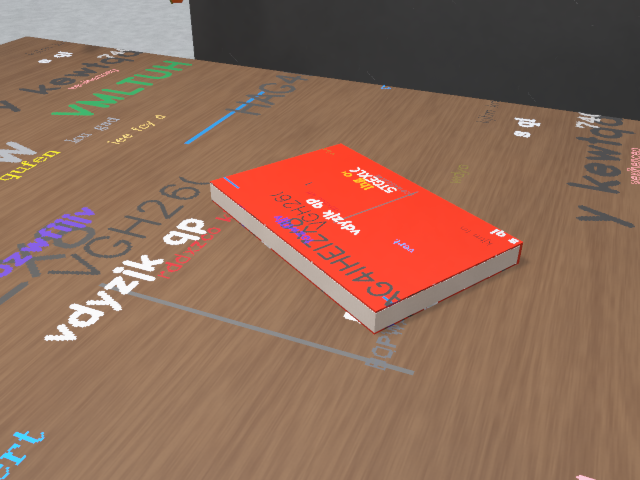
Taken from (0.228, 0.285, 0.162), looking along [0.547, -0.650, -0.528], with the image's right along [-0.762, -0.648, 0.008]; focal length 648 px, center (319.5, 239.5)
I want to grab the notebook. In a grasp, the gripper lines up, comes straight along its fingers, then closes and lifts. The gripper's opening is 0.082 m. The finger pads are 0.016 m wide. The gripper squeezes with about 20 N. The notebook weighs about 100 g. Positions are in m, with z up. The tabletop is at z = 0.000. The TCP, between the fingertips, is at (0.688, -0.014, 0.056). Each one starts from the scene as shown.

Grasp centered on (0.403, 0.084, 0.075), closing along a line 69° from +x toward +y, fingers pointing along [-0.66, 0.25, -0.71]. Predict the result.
The fingers miss it, and close on air.

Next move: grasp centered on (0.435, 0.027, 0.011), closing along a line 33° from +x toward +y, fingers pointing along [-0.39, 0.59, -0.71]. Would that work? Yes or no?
No
